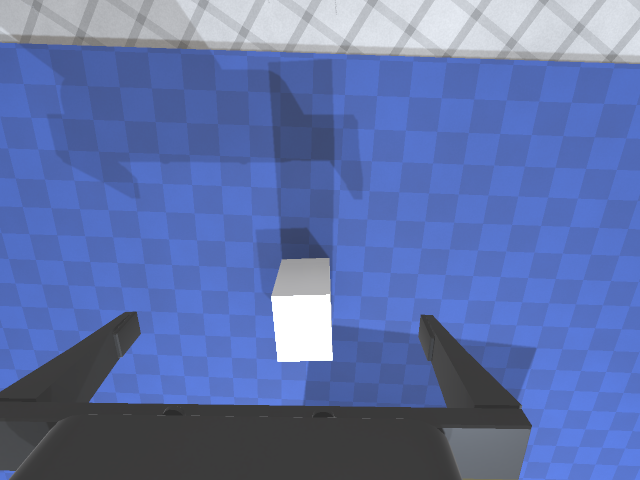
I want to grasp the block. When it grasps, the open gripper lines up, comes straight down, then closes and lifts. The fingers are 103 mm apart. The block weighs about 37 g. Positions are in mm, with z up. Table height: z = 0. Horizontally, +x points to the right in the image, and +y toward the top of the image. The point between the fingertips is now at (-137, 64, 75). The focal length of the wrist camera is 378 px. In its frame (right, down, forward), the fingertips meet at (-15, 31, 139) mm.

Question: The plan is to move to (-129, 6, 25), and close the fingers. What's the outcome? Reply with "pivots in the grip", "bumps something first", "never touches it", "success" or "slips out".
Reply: never touches it

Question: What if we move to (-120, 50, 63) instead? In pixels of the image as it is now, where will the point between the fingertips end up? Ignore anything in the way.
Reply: (323, 335)

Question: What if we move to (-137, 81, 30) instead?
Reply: (288, 237)

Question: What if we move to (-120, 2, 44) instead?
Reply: (324, 396)

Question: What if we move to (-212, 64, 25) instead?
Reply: (138, 265)

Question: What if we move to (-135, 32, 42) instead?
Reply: (292, 342)

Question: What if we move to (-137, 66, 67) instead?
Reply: (280, 307)

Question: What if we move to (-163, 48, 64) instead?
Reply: (220, 341)

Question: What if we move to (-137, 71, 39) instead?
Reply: (287, 266)
